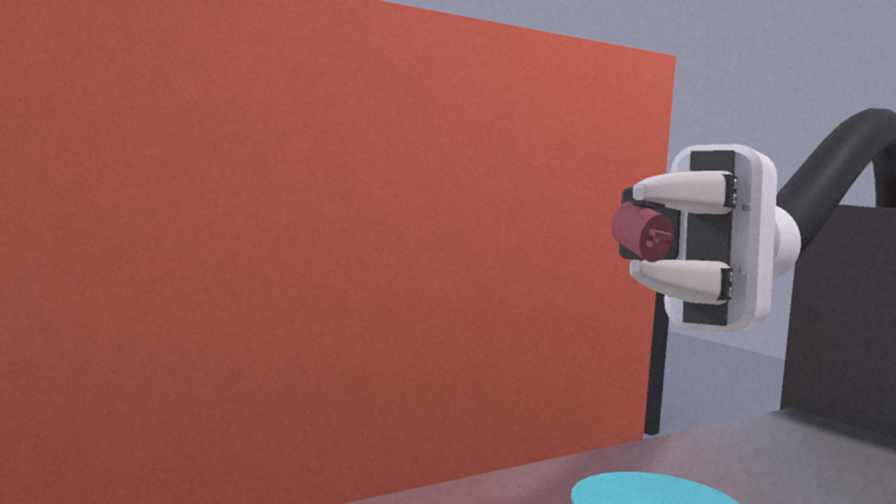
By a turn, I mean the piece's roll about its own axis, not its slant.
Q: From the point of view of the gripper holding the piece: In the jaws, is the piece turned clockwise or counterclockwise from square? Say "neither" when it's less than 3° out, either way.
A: counterclockwise
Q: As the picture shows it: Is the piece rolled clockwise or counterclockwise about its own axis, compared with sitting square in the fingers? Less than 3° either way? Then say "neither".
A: clockwise
